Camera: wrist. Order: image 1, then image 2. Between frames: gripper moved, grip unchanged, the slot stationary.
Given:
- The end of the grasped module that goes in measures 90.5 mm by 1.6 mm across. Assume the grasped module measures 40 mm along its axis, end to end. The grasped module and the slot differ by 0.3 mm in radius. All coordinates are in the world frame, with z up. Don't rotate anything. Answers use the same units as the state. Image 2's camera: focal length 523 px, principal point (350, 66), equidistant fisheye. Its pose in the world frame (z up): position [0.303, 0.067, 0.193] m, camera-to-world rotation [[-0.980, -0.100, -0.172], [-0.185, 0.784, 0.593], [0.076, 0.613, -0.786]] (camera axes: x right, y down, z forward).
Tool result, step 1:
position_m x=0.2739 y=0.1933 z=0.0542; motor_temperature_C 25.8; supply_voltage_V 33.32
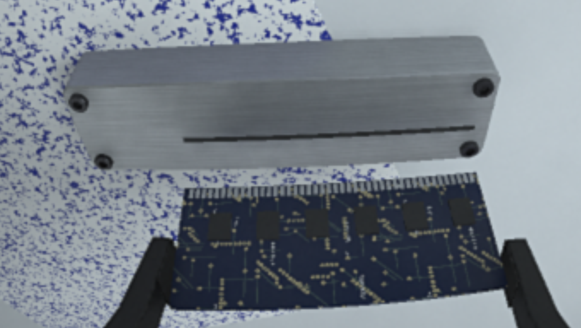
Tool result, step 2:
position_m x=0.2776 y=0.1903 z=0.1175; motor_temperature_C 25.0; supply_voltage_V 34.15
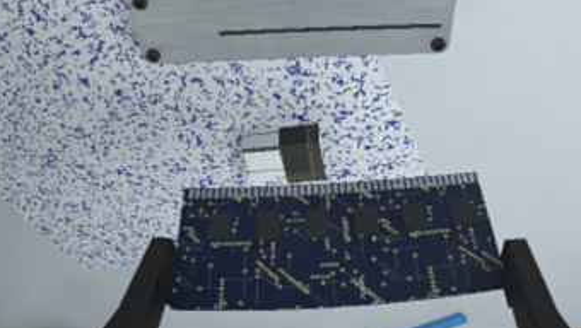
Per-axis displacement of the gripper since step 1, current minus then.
x=0.0037 y=-0.0030 z=0.0633

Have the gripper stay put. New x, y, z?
x=0.2776 y=0.1903 z=0.1175
